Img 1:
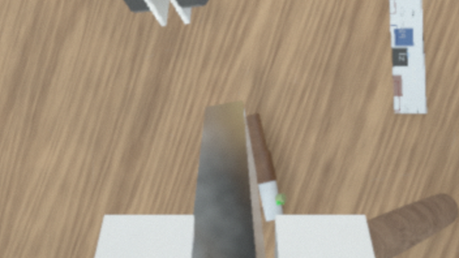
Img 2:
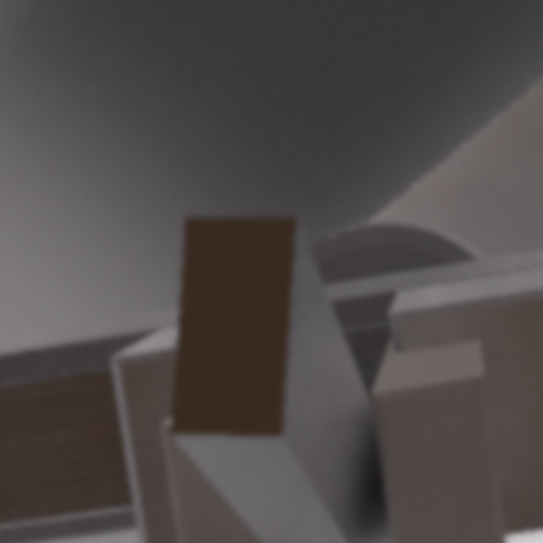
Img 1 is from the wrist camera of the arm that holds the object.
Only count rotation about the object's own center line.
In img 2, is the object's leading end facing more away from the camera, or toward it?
Toward

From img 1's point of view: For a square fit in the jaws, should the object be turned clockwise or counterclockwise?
Clockwise

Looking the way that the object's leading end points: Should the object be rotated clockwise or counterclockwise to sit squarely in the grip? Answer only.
Clockwise

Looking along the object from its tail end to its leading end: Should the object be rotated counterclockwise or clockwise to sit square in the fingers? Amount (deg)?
Clockwise, 10°
